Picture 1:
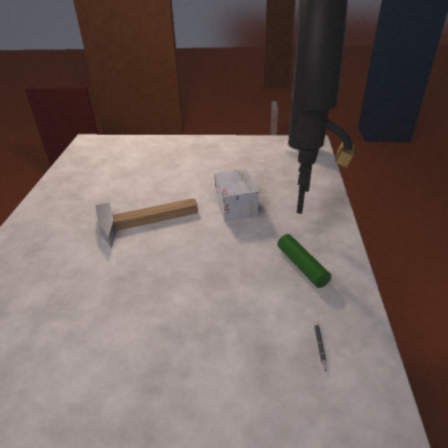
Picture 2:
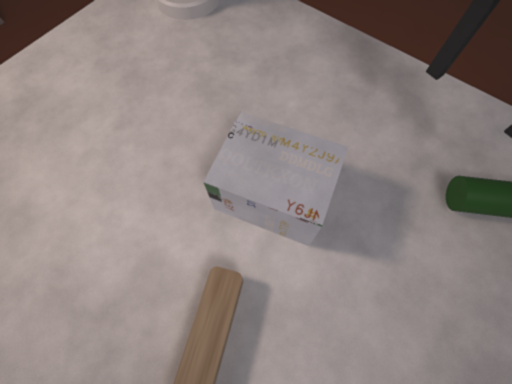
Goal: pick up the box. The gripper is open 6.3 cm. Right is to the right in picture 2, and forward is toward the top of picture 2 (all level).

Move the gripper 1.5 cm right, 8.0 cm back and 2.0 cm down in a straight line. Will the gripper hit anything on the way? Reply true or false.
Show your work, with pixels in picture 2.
Path of the gripper's tip: [471, 103] to [503, 204]
Height above the table: 8.1 cm to 6.1 cm
Nothing is in the way.
Answer: false
